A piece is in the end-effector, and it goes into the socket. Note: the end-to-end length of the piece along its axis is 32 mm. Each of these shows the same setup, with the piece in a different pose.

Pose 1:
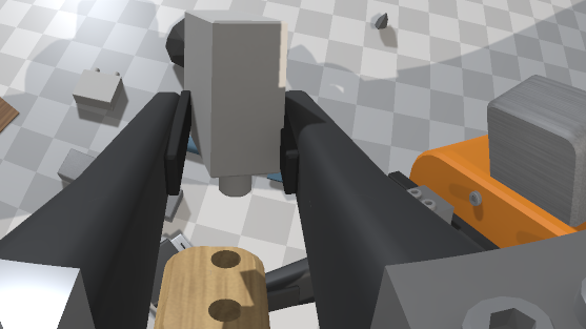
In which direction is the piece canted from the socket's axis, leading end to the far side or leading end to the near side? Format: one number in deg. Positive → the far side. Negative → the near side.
-6

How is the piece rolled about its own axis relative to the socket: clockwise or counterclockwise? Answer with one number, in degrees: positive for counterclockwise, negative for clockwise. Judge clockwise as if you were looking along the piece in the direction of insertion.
13

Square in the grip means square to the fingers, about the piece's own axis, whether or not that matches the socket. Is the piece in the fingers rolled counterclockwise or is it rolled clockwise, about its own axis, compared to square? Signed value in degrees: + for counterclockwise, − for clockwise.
13

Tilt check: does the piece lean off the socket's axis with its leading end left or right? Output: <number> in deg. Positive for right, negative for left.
-2

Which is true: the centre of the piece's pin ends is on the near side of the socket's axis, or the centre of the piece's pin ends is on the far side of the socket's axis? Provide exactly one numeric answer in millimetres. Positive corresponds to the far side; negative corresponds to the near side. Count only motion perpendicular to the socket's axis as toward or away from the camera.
2.7

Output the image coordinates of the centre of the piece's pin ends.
(224, 173)

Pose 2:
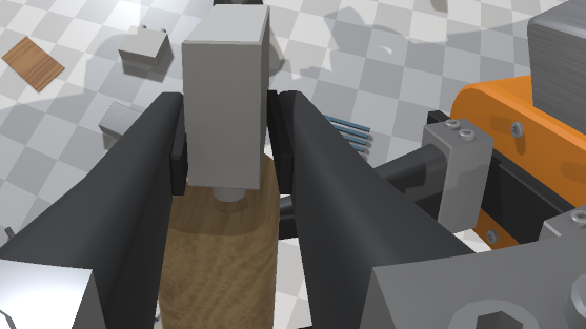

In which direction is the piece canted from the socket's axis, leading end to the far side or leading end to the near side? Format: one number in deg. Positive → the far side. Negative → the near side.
0

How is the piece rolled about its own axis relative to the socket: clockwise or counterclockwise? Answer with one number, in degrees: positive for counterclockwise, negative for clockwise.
0

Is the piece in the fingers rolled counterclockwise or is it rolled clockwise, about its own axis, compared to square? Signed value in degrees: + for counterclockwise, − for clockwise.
-7

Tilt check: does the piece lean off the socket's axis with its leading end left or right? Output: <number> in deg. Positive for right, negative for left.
0

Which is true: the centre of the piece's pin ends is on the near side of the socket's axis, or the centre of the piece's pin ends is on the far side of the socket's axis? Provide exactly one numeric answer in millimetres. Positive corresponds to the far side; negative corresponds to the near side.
0.4

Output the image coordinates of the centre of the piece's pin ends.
(234, 172)

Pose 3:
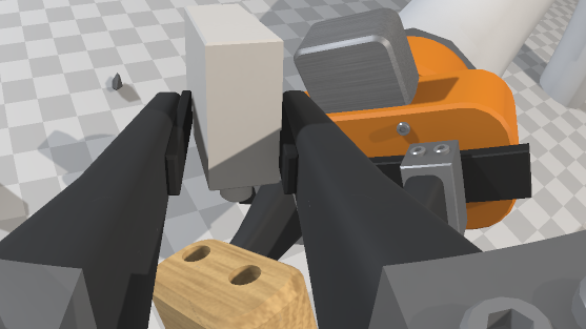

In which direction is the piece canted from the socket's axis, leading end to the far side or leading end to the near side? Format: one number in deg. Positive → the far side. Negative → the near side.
10

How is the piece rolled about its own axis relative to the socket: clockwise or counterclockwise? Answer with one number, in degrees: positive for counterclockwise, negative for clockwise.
-31

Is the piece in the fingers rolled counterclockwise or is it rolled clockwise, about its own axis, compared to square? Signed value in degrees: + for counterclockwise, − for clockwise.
11

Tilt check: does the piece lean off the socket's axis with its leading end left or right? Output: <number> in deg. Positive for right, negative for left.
-13

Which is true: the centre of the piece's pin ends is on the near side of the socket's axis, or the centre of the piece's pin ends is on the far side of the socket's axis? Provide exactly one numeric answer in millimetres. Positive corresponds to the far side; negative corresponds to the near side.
-1.9

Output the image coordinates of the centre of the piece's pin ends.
(227, 172)
